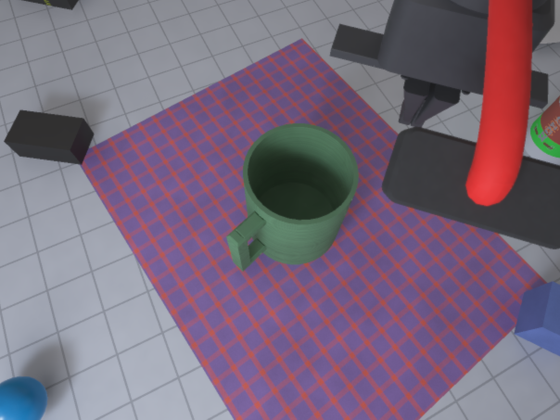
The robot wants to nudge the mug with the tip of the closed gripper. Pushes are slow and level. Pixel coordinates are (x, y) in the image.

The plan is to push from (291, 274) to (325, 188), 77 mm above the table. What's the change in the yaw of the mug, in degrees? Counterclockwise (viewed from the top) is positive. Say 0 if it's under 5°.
40
